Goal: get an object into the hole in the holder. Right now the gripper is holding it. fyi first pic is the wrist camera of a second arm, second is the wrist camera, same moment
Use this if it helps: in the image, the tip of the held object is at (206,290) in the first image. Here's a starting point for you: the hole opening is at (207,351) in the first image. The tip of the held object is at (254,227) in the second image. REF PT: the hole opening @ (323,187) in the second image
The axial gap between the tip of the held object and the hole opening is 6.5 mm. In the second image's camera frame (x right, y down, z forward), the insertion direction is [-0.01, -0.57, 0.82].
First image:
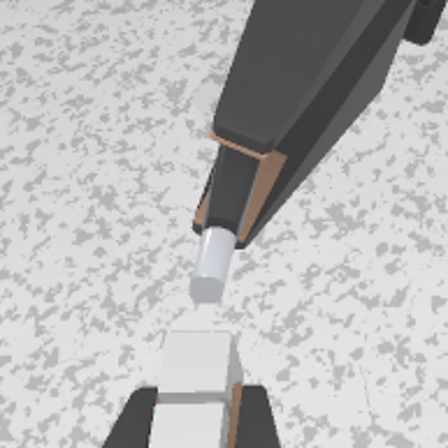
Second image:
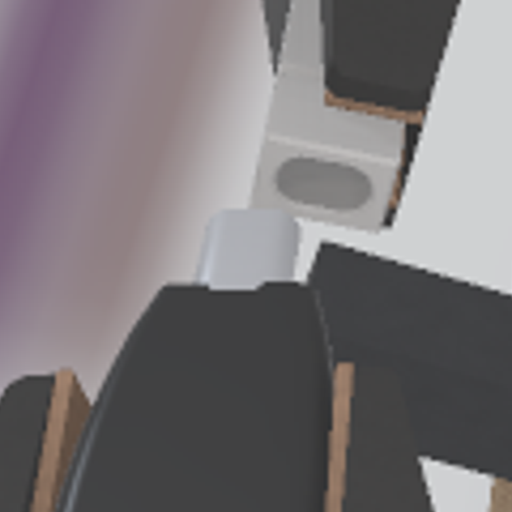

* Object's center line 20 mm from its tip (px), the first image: (234,176)
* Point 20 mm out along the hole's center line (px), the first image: (222,230)
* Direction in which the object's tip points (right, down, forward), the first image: [-0.08, 0.76, -0.64]
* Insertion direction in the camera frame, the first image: [0.02, 0.76, -0.65]
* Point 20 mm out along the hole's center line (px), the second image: (295,362)
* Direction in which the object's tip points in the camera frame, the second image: [0.01, -0.64, 0.77]
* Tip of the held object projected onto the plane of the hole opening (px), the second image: (264,175)
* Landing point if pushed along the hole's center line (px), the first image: (200,332)
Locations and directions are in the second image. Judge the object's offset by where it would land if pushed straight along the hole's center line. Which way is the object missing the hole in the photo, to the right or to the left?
It's missing it to the left.
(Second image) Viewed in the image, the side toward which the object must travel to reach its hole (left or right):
Right
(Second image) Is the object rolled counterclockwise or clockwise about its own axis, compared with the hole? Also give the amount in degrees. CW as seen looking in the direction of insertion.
Counterclockwise, 17°
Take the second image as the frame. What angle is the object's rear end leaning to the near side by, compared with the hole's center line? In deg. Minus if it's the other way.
-6
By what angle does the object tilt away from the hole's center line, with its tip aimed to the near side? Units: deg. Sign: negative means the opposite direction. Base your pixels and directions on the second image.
+6
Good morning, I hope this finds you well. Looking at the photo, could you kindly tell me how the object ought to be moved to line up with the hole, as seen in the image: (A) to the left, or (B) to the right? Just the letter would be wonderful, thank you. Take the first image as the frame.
B
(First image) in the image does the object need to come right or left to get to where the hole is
right
